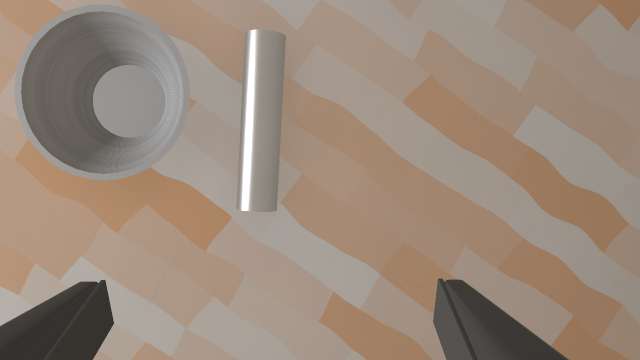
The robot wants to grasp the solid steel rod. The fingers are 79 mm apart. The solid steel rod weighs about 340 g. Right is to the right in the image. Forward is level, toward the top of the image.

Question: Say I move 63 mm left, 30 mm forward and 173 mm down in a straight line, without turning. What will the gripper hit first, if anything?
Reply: The bowl
